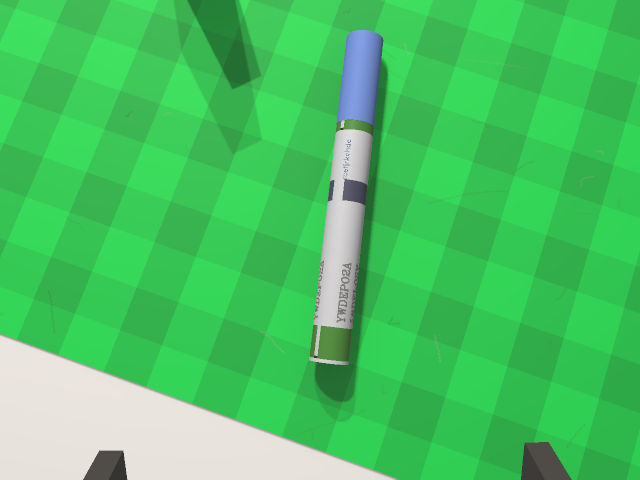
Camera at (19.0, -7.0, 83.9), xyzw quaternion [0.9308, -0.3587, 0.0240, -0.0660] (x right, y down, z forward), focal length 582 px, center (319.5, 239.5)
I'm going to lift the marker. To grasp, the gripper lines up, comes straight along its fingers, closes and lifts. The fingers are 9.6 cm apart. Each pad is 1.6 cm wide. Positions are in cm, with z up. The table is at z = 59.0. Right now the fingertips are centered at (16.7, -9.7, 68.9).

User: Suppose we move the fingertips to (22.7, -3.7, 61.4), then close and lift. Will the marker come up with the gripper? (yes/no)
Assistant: no

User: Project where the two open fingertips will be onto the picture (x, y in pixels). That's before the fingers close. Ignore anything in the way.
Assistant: (213, 199) and (456, 194)

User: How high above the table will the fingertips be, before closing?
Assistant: 2.4 cm

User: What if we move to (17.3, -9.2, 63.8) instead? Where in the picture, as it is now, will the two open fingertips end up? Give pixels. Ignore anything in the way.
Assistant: (185, 409) and (472, 404)

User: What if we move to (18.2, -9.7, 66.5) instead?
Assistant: (197, 417) and (529, 410)
